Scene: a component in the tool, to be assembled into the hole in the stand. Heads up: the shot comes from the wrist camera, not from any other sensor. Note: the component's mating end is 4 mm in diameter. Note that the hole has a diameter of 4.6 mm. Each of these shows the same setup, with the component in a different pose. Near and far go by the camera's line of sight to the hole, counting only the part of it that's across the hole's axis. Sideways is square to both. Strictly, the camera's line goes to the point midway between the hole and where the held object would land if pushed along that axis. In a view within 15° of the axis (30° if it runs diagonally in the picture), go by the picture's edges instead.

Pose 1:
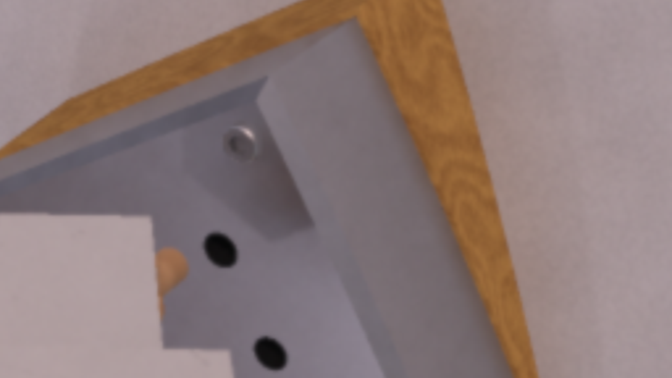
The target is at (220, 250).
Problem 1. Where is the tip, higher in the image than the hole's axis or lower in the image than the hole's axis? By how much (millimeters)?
Higher, 2.2 mm

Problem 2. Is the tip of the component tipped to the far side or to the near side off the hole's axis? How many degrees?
0°

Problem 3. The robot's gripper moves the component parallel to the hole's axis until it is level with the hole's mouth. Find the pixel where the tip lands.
(223, 223)

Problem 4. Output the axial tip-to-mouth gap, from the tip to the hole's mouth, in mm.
10.5 mm

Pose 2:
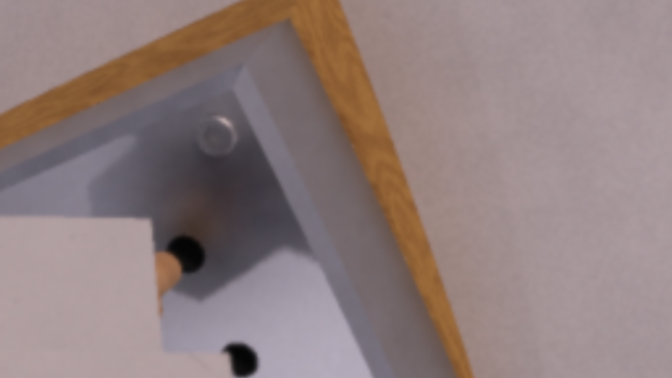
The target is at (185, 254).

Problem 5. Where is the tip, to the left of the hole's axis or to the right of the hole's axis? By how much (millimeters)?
Left, 1.1 mm

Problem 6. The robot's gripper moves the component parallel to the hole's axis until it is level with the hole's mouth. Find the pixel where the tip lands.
(175, 255)

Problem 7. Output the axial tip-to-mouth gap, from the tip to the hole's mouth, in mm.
3.7 mm

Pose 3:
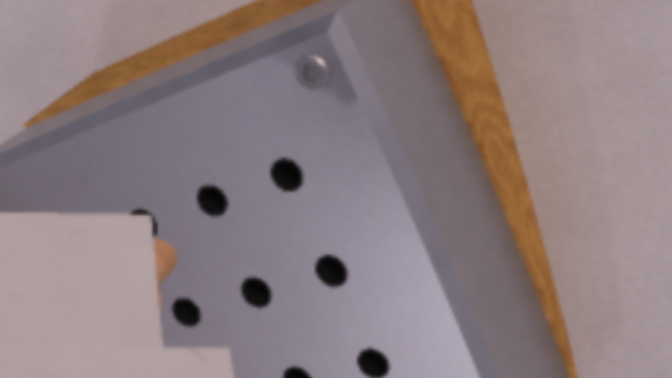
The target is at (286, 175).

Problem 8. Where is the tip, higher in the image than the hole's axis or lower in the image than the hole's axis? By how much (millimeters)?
Higher, 2.5 mm

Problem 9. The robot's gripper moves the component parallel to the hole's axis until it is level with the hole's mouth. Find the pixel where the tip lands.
(275, 158)

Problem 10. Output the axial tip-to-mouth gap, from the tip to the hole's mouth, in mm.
29.9 mm

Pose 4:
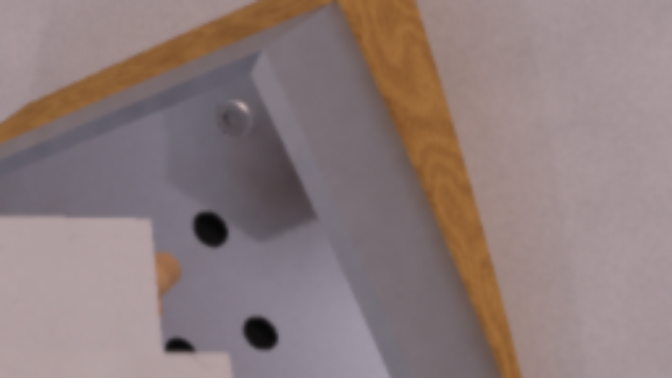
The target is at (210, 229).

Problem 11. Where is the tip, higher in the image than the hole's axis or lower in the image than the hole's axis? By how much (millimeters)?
0.0 mm

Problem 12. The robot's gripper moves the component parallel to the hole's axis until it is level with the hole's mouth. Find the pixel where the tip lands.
(210, 229)

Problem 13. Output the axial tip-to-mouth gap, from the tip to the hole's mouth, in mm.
10.7 mm

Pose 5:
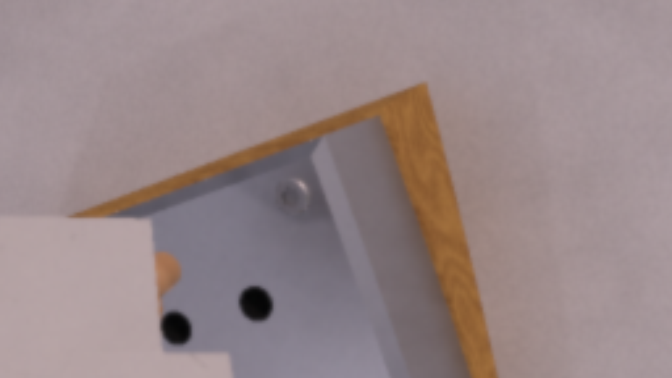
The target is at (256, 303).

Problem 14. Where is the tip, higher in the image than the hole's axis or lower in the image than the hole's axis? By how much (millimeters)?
Higher, 8.6 mm

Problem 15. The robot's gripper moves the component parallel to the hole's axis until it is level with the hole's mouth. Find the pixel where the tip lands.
(246, 229)

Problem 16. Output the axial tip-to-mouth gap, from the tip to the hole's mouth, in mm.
21.7 mm

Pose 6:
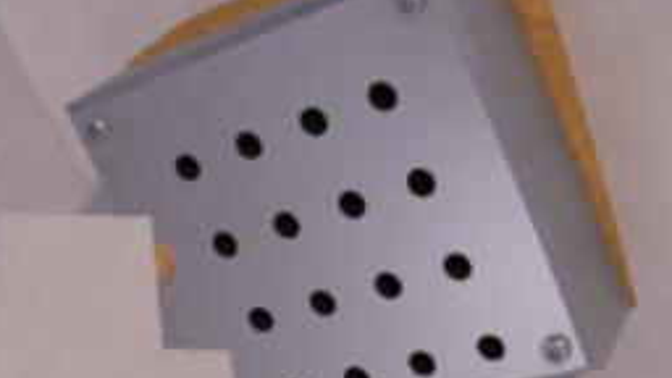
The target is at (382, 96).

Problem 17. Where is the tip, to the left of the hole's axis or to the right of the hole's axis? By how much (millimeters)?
Left, 4.0 mm

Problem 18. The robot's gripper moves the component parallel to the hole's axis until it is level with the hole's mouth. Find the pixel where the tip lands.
(356, 92)

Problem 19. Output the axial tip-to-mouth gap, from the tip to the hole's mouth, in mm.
58.5 mm

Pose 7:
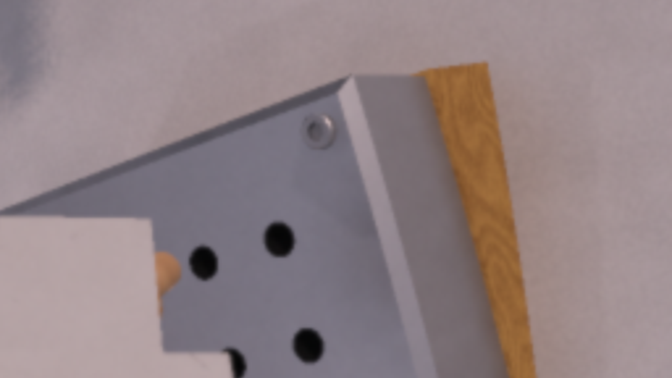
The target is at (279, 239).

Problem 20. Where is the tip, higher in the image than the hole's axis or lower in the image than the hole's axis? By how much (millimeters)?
Lower, 0.7 mm

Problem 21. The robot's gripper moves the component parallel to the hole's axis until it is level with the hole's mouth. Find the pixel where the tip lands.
(290, 243)

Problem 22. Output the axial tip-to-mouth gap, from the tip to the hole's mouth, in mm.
26.9 mm

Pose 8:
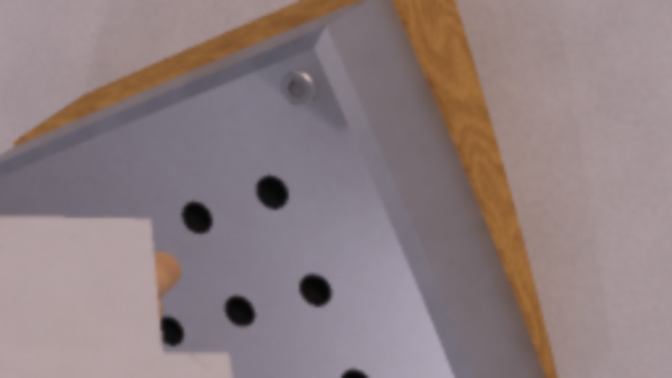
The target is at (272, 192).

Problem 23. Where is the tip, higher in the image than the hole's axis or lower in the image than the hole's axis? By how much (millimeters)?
Higher, 0.8 mm

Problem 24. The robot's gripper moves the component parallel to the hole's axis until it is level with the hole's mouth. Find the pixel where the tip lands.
(272, 183)

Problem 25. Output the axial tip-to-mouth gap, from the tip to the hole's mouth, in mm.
27.7 mm
